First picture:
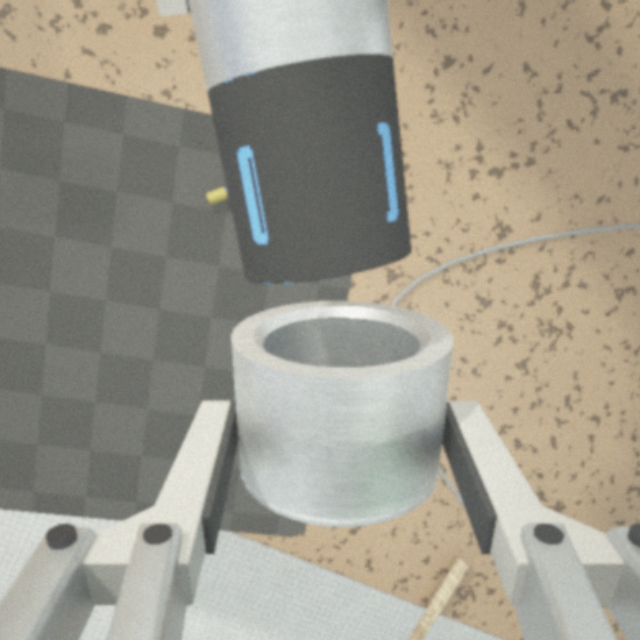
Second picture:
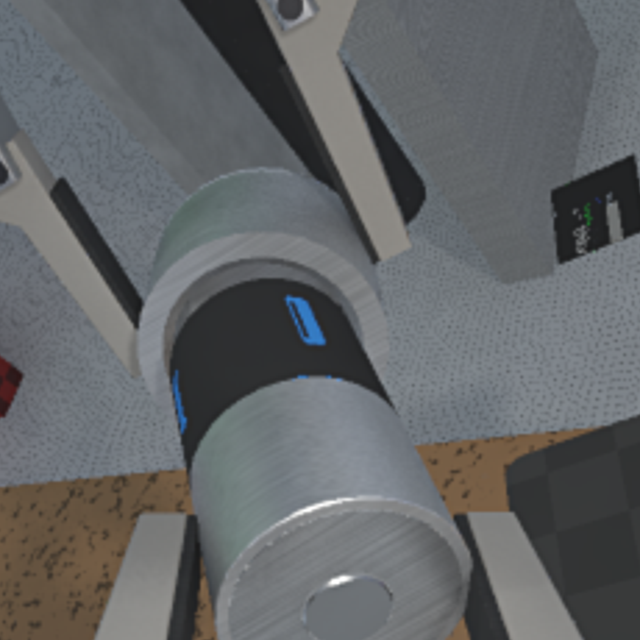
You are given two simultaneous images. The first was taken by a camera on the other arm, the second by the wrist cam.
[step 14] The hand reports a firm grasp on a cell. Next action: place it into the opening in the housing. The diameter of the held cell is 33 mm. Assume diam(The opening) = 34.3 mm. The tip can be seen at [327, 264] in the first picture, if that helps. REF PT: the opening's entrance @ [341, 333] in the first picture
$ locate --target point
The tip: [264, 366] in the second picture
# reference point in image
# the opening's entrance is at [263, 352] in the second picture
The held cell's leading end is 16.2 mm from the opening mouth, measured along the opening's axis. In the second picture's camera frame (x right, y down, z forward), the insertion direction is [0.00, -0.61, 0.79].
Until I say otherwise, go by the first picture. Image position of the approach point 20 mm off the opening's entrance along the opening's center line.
[343, 239]

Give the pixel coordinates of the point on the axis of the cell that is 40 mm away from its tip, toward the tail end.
[292, 31]

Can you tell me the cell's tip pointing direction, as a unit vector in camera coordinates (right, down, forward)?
[0.16, 0.92, 0.37]

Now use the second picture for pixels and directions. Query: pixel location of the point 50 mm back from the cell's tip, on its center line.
[327, 549]

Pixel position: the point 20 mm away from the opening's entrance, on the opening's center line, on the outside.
[261, 408]

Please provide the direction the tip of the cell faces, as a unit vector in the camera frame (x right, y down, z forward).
[-0.18, -0.60, 0.78]

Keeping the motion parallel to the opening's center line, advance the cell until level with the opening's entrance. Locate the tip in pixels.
[265, 323]

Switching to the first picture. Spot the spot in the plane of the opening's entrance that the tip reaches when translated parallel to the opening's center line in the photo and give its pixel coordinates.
[327, 341]

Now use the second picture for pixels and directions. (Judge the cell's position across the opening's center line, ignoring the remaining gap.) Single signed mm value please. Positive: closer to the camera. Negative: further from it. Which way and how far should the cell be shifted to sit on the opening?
-6

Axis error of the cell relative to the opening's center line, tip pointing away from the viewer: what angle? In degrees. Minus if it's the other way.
0.3

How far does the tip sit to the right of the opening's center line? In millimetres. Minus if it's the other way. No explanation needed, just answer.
0

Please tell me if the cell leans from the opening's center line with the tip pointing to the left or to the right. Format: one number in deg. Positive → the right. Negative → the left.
-10.2

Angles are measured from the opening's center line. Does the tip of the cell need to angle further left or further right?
Further right

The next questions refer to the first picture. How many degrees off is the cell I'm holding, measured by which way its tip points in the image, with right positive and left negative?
9.2°

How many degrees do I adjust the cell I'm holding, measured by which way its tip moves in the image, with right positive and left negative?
-9.2°
